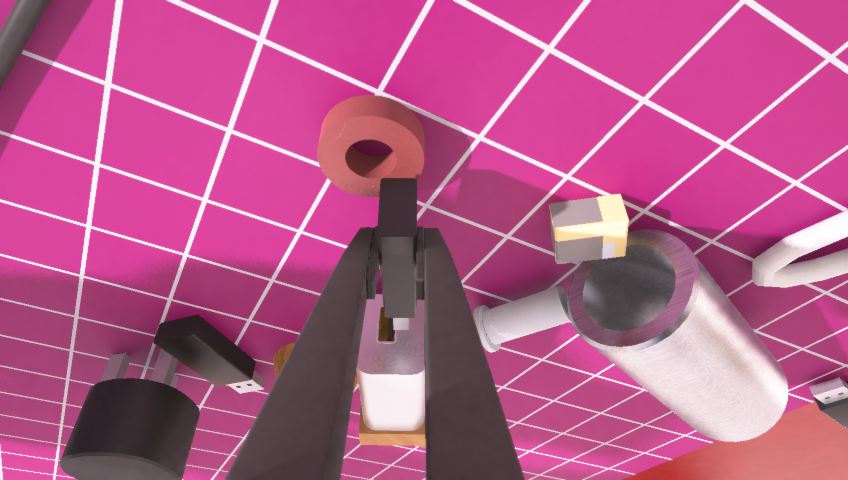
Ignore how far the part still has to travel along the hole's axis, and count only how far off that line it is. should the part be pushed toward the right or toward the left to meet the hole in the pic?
toward the left
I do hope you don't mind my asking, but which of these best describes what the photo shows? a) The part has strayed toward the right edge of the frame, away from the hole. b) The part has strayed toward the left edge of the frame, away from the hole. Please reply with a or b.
a
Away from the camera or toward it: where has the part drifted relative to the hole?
Toward it
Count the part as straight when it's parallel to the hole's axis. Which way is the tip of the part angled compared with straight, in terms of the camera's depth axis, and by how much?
Away from the camera, 4°
